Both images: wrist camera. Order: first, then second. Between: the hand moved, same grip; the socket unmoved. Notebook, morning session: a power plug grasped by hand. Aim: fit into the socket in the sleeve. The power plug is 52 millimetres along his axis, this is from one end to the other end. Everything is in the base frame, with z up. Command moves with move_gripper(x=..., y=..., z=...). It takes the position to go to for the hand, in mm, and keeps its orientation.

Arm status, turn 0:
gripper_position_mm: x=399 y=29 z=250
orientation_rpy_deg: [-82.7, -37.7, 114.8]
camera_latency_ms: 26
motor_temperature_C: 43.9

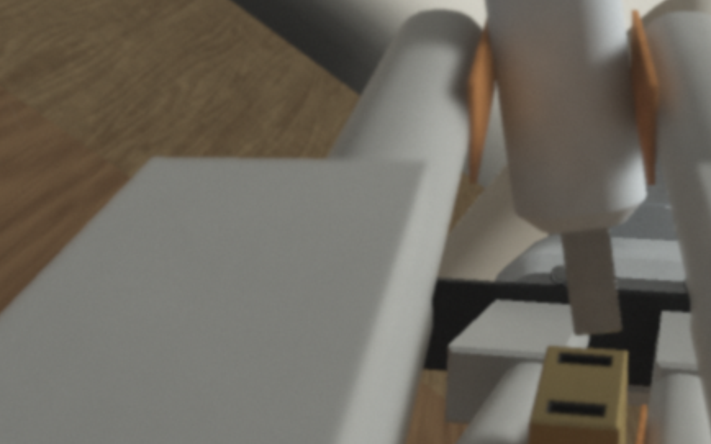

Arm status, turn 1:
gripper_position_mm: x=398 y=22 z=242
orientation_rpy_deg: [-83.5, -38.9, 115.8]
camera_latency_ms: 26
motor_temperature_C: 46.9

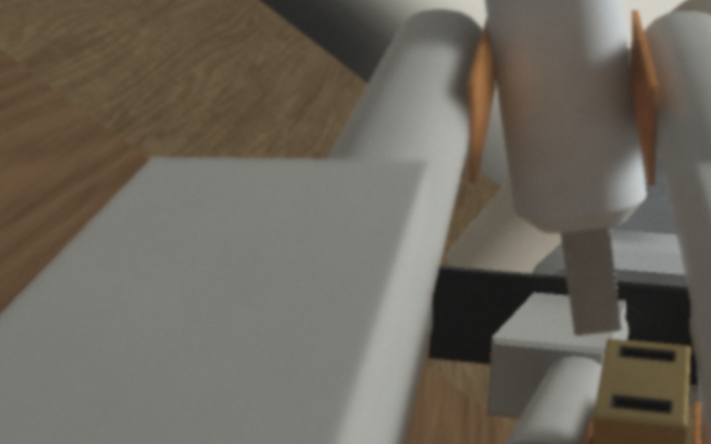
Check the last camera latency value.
26 ms
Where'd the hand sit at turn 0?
x=399 y=29 z=250
